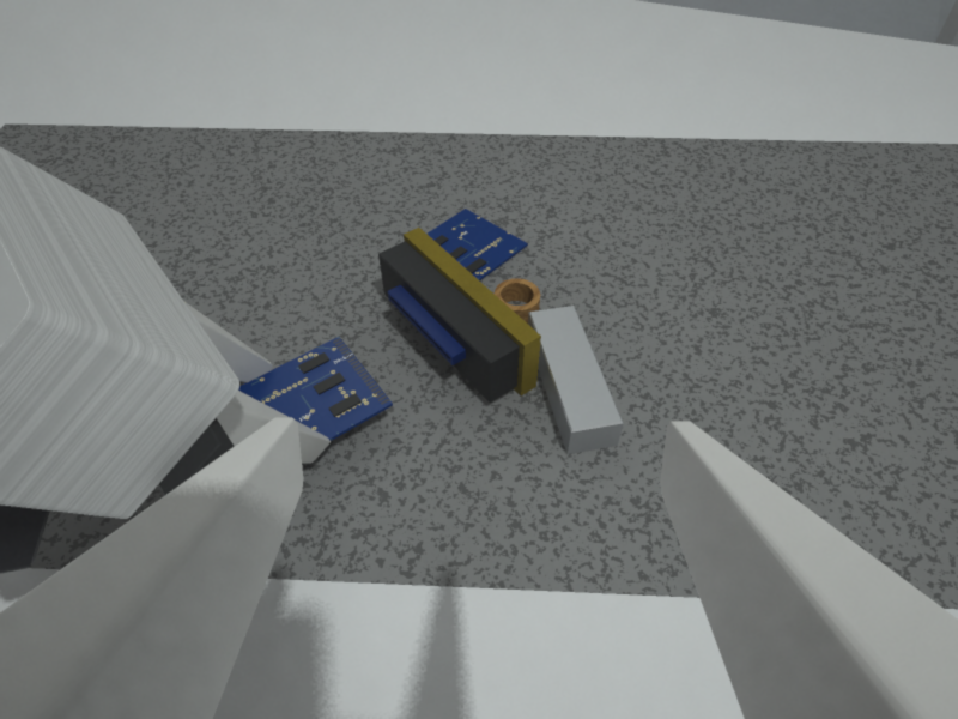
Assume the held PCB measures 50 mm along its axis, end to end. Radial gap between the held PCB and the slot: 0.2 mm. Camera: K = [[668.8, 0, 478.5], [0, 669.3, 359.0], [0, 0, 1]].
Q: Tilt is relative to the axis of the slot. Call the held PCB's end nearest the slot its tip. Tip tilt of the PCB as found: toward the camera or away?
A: As found, the tip is tilted 2° toward the camera.

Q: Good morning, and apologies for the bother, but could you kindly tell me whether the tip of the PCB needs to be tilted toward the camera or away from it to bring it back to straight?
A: Away

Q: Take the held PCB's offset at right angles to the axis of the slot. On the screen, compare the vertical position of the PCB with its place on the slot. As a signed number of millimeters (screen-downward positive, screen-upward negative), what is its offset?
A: +5.1 mm

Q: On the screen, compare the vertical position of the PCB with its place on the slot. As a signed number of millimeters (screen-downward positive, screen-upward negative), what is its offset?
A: +5.1 mm

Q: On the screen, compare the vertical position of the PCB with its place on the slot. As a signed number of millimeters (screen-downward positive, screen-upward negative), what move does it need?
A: -5.1 mm

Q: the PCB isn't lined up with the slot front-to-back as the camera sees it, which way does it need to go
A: forward, toward the camera
